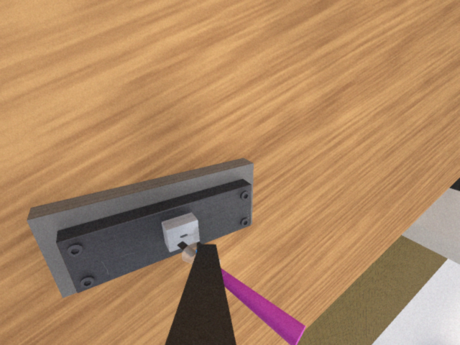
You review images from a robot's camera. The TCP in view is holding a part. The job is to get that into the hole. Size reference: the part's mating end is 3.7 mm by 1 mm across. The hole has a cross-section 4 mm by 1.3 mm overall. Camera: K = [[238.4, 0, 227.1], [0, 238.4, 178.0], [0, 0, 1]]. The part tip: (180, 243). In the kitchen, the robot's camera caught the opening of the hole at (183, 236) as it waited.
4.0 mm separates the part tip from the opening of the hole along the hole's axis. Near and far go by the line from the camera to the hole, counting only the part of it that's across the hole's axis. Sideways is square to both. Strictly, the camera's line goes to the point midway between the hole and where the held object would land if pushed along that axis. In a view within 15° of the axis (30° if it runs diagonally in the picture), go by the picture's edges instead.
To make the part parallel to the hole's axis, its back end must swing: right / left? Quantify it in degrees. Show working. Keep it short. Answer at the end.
Leading end at (180, 243)
50 mm back along its center line: (267, 311)
If it were straight, that would be at (233, 332)
The difference has a component of 41.6 px right
At about 2.99 px/mm, that's 41.6 / 2.99 = 13.9 mm
Its back end leans asin(13.9 / 50) = 16° that way, so its leading end points left
Answer: Left, 16 degrees
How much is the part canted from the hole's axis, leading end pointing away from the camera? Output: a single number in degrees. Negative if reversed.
-13
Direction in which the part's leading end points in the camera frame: [-0.76, -0.36, 0.54]
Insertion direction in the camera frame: [-0.50, -0.36, 0.79]
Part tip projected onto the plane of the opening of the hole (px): (177, 238)
